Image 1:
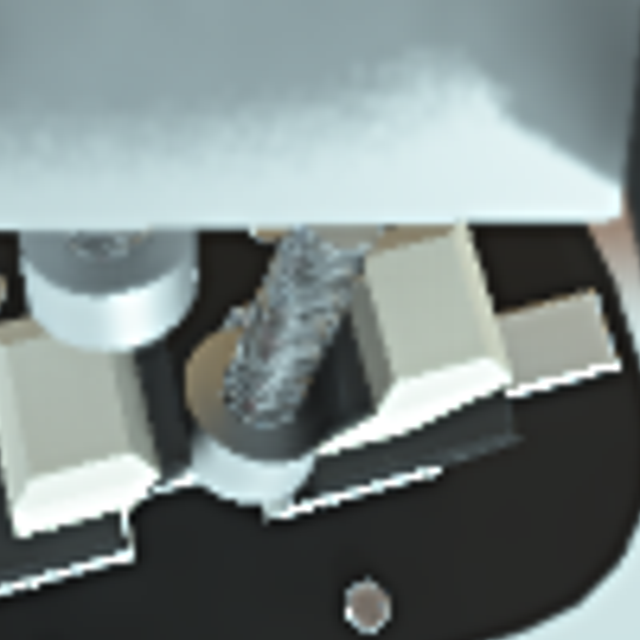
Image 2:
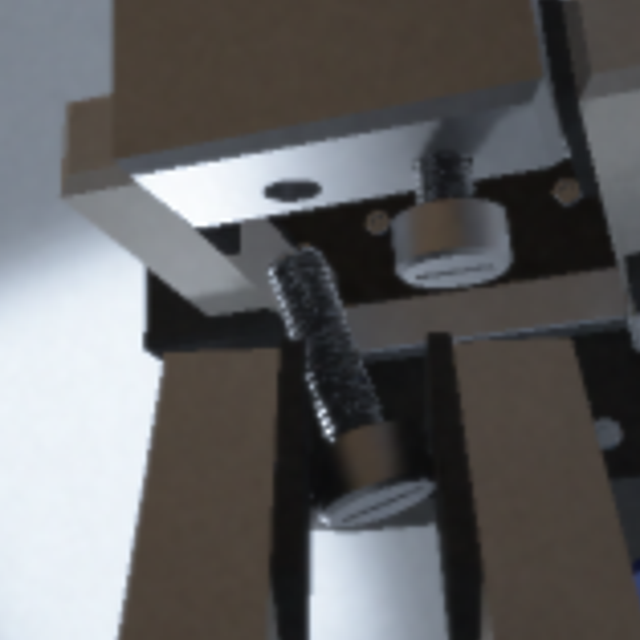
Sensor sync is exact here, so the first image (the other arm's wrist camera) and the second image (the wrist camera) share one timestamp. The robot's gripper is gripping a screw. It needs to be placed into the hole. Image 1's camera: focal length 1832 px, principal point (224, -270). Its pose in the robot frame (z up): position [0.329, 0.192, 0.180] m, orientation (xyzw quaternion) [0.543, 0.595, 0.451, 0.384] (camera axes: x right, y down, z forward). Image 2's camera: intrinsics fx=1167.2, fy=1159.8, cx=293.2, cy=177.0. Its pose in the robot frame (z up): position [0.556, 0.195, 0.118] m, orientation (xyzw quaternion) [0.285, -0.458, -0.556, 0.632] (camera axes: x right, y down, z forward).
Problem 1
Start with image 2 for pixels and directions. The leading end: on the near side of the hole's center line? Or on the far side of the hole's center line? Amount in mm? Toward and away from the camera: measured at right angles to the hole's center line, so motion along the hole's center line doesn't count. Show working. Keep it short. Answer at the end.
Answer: Image 2: leading end at (294, 262), hole at (292, 190)
Image 1: leading end at (340, 216), hole at (357, 154)
Let g be the gap along the axis, d the offset away from image 2's camera, and s the offset to the right in image 2
s ≈ -0.3 mm
In image 2 it looks 7.2 mm out along the axis: 0.93 g + 0.37 d = 7.2
In image 1 it looks -1.1 mm across the axis (right is positive): 0.37 d - 0.93 s = -1.1
Solving: g = 9.2 mm, d = -3.7 mm
Answer: Near side, 3.7 mm
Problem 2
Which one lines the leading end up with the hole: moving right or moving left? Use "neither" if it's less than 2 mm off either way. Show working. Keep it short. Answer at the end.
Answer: Leading end at (294, 262), hole at (292, 190)
Gap along the axis ≈ 9.2 mm
Pushed straight in, it lands at (288, 177)
Its miss has a component of 2.6 px left
Scale that way ≈ 9.53 px/mm
Offset = 2.6 / 9.53 = 0.3 mm
Answer: neither
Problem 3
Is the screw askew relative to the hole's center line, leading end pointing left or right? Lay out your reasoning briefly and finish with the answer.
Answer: Leading end at (294, 262)
20 mm back along its center line: (360, 445)
If it were straight, that would be at (306, 463)
The difference has a component of 55.0 px right
At about 10.75 px/mm, that's 55.0 / 10.75 = 5.1 mm
Its tail end leans asin(5.1 / 20) = 15° that way, so its leading end points left
Answer: Left
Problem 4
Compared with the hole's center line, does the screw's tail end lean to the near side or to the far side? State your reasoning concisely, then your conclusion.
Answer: If it were straight, the screw would be seen about 72° from end-on
It's seen about 65° from end-on
Its tail end leans 72 - 65 = 7° to the near side, so its leading end points to the far side
Answer: Near side
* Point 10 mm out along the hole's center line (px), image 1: (355, 264)
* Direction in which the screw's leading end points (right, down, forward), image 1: [0.26, -0.79, -0.55]
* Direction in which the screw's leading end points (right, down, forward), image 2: [-0.31, -0.82, 0.49]
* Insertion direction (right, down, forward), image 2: [-0.06, -0.92, 0.38]
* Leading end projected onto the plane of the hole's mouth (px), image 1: (341, 114)
